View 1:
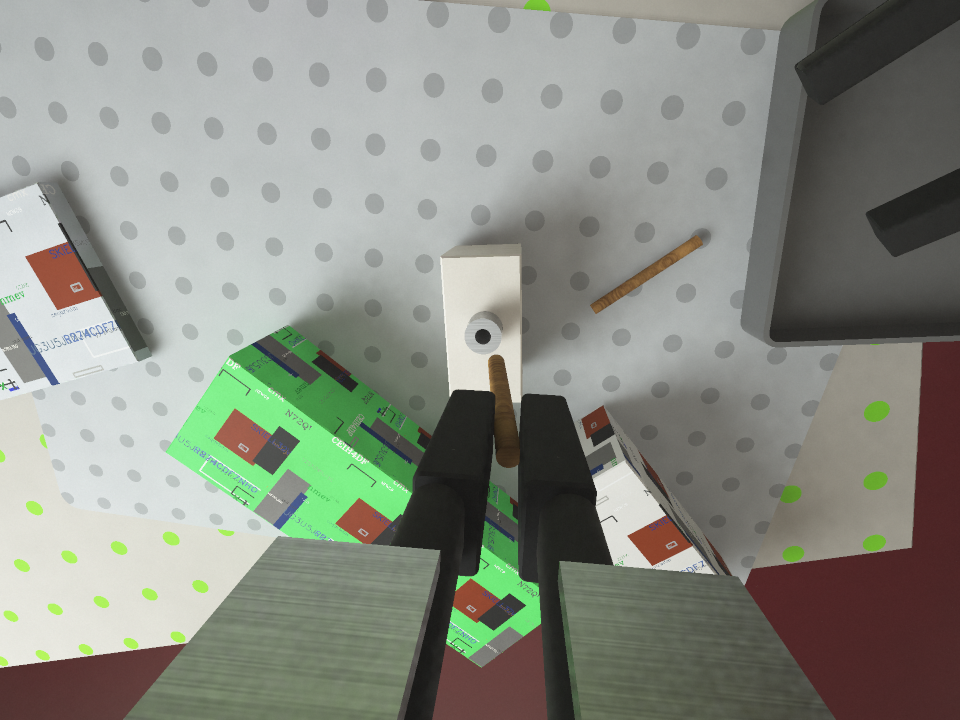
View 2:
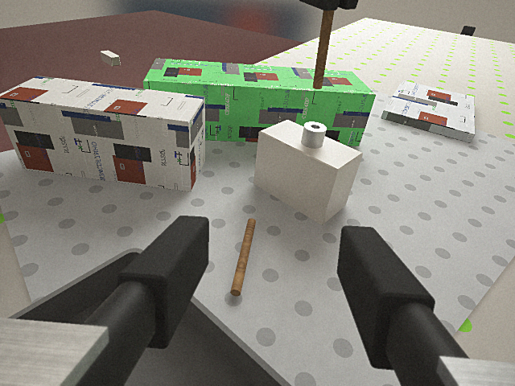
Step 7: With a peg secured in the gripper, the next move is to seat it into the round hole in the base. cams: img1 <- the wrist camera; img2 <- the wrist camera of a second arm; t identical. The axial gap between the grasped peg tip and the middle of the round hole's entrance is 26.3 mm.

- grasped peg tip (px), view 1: [496, 362]
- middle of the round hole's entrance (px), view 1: [482, 336]
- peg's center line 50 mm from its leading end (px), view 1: [507, 441]
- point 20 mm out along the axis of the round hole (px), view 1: [478, 353]
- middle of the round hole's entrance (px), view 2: [315, 126]
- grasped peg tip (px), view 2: [317, 87]
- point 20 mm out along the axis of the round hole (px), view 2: [322, 96]
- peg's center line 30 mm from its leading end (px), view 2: [325, 31]
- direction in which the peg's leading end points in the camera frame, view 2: [-0.01, 0.75, 0.67]
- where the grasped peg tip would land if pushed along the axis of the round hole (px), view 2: [308, 128]
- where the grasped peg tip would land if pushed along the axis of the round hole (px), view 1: [499, 338]

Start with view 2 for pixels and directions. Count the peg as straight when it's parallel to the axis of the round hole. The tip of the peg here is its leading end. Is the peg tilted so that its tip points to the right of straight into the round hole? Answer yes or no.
yes
